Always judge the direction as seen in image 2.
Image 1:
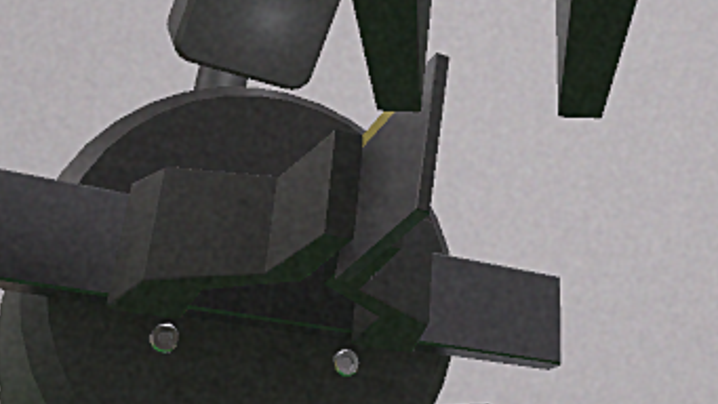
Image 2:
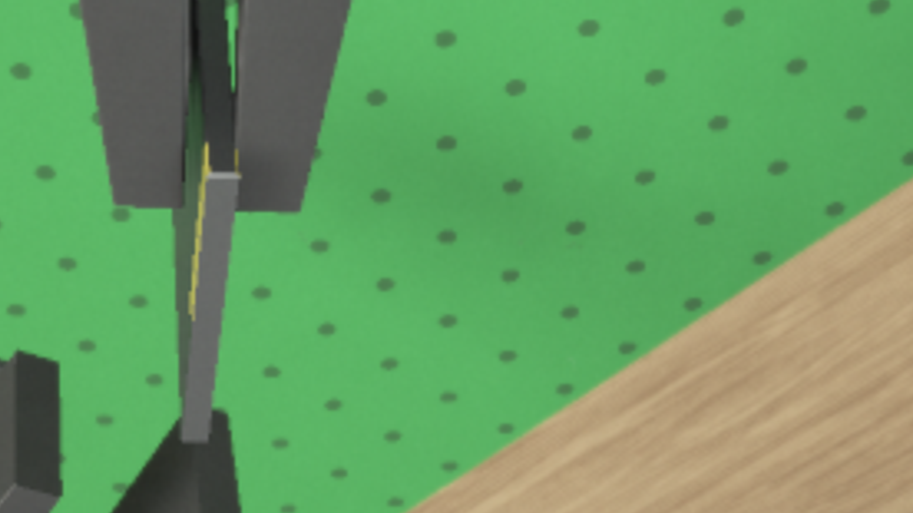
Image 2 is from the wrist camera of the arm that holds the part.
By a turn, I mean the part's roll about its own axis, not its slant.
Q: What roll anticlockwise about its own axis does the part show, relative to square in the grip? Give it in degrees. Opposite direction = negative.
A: 4

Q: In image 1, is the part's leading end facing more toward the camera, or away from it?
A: Toward
